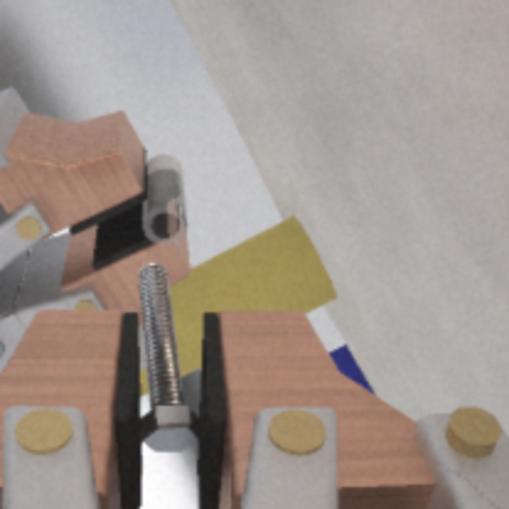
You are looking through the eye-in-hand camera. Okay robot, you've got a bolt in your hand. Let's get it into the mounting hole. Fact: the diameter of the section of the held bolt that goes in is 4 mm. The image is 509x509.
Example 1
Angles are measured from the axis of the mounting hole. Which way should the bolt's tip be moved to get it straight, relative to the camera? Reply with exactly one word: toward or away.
away

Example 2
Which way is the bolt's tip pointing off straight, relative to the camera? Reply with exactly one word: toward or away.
toward

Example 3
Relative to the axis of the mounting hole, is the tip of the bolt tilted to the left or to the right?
left

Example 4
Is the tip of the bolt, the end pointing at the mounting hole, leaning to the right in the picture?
No

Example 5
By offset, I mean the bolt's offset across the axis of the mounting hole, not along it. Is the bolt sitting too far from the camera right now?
No

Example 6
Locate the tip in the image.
(152, 272)

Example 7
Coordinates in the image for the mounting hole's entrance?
(165, 225)

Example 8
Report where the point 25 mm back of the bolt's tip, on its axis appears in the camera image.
(170, 439)

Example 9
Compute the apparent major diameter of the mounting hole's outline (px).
30 px

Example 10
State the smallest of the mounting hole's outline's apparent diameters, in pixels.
26 px

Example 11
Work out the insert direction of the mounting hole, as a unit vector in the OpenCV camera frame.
[-0.01, -0.59, 0.80]

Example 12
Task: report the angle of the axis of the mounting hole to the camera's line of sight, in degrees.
27 deg

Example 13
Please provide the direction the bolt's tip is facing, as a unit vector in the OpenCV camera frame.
[-0.08, -0.79, 0.60]

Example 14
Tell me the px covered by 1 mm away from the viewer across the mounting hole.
5.2

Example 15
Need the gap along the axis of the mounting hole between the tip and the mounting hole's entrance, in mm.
28.2 mm

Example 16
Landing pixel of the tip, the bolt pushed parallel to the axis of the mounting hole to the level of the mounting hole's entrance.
(153, 185)

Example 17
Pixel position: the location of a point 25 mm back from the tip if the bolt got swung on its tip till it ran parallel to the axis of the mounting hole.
(152, 399)
